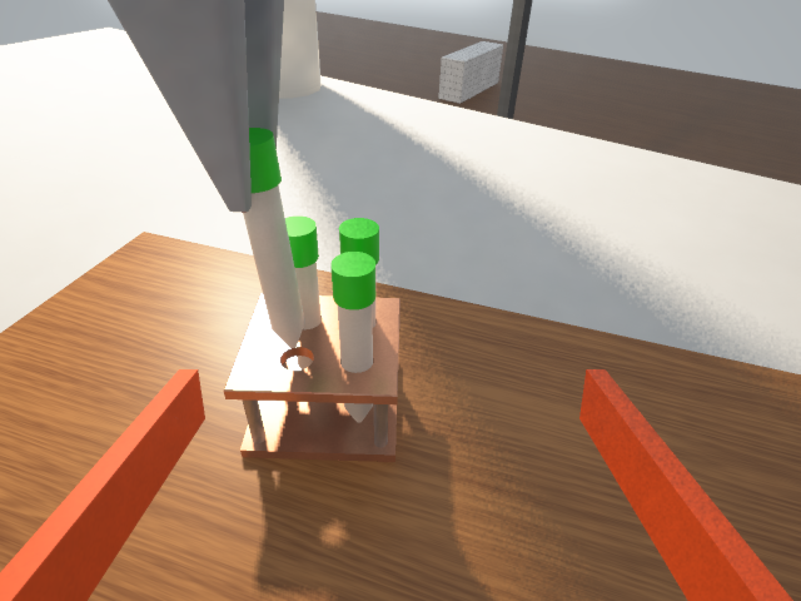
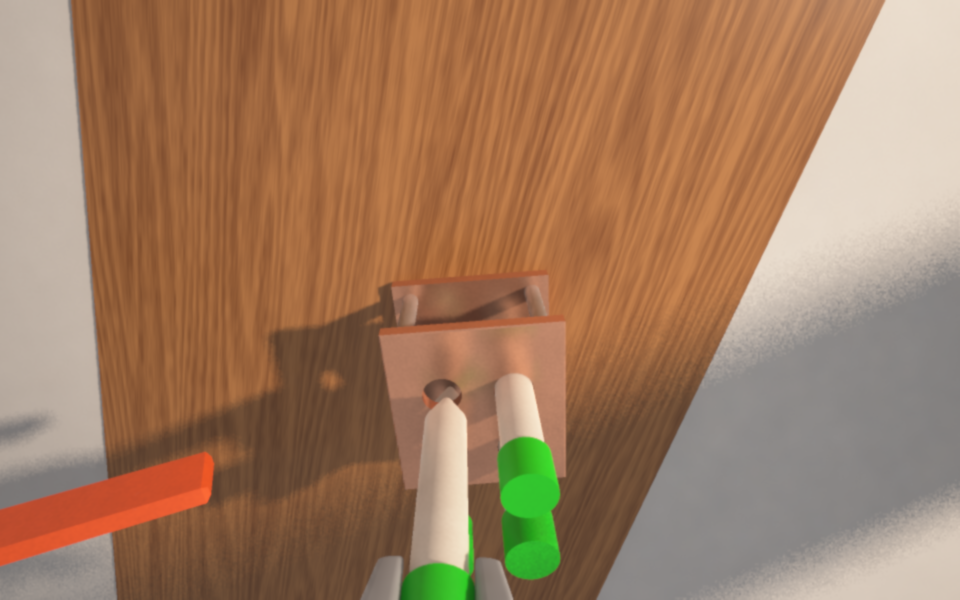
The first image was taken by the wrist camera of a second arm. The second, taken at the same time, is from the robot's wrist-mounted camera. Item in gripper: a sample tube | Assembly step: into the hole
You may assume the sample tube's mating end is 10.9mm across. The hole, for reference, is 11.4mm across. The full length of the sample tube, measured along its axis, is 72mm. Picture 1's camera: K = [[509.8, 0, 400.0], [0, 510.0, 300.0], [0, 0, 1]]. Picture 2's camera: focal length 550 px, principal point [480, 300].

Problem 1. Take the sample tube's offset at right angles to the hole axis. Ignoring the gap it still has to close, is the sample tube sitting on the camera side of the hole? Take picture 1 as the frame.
No

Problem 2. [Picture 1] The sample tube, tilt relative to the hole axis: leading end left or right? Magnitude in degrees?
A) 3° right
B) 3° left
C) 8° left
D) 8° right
A

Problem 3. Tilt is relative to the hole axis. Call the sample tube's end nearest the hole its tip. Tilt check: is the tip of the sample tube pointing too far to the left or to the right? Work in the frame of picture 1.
right

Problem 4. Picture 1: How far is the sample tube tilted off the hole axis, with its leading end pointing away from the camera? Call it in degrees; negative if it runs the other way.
-1

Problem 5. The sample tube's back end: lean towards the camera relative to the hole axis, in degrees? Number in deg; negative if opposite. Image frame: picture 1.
-1

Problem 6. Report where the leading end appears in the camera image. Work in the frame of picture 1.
[292, 345]

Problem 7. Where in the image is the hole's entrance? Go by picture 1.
[296, 358]

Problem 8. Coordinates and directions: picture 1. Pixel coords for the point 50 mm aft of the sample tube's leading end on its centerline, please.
[263, 214]

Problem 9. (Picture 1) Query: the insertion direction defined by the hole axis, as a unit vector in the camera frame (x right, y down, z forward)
[-0.03, 0.78, 0.62]

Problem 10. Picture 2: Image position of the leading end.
[446, 401]

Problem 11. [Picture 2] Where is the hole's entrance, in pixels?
[442, 395]

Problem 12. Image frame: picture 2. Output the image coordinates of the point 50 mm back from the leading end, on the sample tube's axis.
[440, 546]

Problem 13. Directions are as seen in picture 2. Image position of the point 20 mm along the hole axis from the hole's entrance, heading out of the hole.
[439, 442]

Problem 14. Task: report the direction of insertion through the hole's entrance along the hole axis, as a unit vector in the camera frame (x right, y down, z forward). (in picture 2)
[-0.04, -0.44, 0.90]

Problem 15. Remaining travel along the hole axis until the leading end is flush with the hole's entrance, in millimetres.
5 mm

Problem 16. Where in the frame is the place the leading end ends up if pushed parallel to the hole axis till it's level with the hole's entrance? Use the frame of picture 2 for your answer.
[446, 391]

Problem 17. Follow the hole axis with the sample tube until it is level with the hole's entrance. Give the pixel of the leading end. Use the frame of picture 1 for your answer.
[294, 355]
